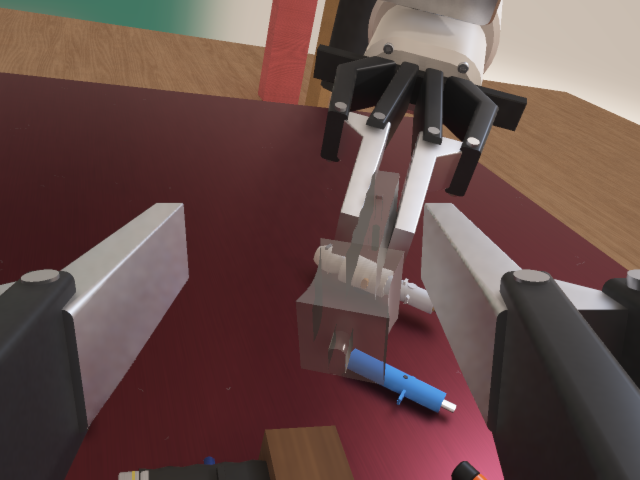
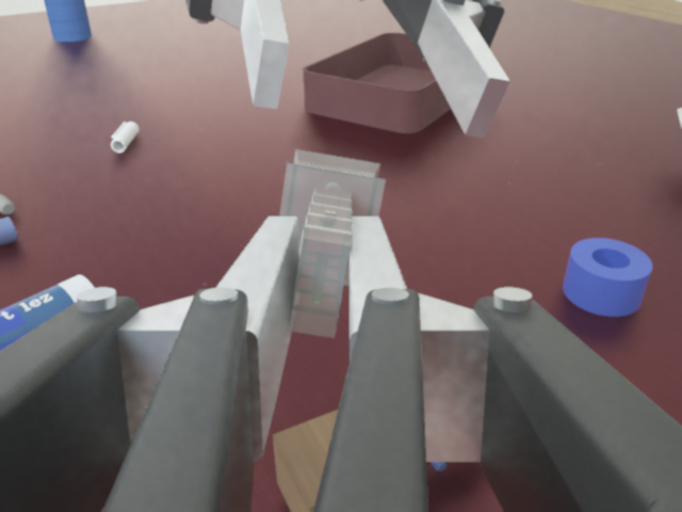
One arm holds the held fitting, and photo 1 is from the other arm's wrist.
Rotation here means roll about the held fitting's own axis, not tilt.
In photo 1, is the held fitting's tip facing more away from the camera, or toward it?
toward

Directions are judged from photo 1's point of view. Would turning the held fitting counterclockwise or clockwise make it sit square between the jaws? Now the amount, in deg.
10° clockwise

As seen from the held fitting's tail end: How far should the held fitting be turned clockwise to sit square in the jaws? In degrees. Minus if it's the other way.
-10
